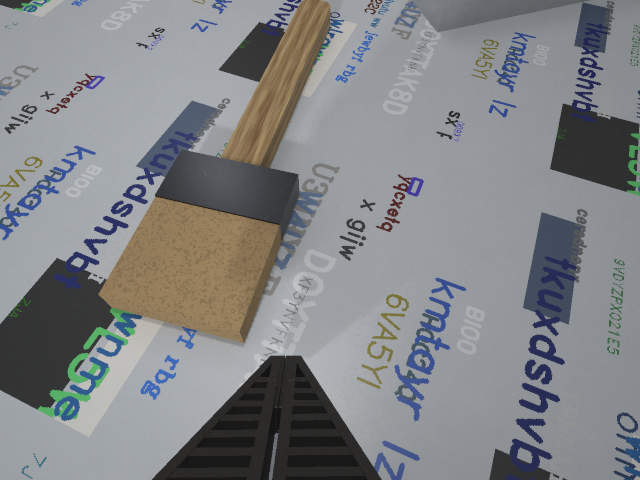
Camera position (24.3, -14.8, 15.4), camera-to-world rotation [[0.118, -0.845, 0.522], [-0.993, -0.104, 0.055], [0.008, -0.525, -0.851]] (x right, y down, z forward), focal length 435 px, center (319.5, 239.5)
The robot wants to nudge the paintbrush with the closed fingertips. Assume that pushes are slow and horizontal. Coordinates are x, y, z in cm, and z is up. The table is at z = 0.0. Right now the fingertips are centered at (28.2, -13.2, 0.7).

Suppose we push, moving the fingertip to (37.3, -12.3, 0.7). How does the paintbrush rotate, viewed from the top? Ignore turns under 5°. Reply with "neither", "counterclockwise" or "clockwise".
neither

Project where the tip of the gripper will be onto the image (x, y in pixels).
(296, 162)

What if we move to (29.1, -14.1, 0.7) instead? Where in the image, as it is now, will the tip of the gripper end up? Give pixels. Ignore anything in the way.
(314, 344)
